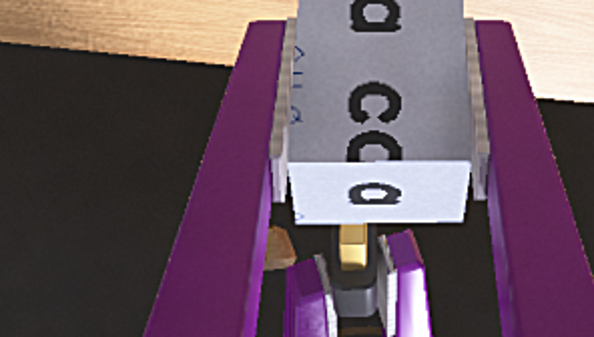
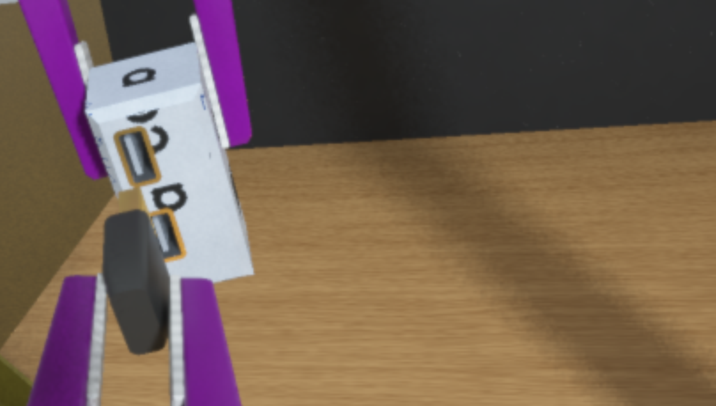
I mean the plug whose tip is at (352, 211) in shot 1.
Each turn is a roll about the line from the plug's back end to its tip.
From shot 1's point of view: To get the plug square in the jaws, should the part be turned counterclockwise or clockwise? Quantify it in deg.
counterclockwise, 17 deg
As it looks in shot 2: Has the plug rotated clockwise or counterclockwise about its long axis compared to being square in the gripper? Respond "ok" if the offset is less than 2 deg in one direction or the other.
counterclockwise
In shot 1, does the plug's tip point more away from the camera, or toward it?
toward
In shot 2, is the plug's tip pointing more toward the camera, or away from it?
away
